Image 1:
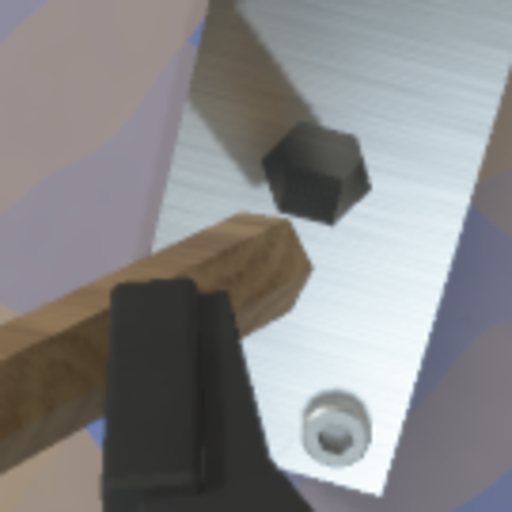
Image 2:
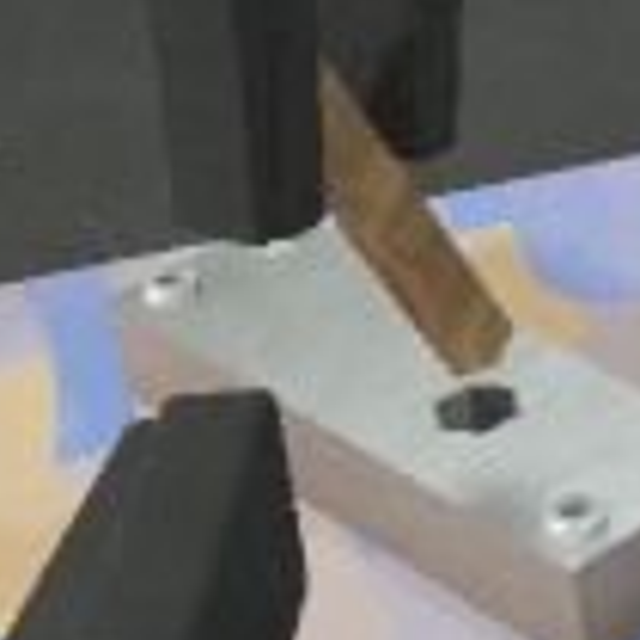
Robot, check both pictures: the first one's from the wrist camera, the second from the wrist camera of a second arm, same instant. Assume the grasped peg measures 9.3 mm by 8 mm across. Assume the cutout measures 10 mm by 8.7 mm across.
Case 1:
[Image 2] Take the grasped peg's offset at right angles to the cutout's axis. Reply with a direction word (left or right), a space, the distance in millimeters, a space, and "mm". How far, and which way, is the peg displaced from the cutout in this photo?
right 1 mm
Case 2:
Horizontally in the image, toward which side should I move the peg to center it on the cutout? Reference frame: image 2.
The left.
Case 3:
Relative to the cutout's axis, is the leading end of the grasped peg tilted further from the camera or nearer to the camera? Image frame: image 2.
further
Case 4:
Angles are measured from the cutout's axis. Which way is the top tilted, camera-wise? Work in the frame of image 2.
Toward the camera.
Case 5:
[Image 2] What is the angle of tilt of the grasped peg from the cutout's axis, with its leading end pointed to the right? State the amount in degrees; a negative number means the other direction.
19.3
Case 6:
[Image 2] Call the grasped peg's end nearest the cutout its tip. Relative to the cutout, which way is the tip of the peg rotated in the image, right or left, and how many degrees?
Right, 19.3 degrees
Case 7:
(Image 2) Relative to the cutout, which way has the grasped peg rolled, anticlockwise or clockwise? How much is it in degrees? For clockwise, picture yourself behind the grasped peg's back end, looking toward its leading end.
anticlockwise, 16.9°
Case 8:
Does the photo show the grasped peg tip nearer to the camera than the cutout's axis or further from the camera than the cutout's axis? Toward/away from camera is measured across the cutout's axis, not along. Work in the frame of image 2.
nearer
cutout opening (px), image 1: (316, 174)
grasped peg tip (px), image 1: (265, 261)
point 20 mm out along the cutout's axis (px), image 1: (291, 266)
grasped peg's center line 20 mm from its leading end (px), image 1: (128, 332)
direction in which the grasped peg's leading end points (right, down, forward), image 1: [0.57, -0.30, 0.77]
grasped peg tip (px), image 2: (473, 342)
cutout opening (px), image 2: (477, 408)
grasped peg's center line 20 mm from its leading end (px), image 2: (385, 222)
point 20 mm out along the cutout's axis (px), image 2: (451, 243)
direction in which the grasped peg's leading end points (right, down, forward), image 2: [0.37, 0.54, 0.75]
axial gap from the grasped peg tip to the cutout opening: 11 mm
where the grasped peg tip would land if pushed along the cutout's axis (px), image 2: (488, 431)
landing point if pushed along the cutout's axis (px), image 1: (281, 212)
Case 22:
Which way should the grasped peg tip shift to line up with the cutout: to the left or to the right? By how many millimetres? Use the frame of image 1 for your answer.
right, 2 mm
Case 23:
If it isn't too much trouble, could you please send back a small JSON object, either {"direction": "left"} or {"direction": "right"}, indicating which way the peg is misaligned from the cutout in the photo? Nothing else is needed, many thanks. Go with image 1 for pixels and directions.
{"direction": "left"}
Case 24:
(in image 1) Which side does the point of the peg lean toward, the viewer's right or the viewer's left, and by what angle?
The viewer's right, 24.8°
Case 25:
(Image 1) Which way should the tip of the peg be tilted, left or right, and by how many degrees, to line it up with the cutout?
Left, 24.8 degrees
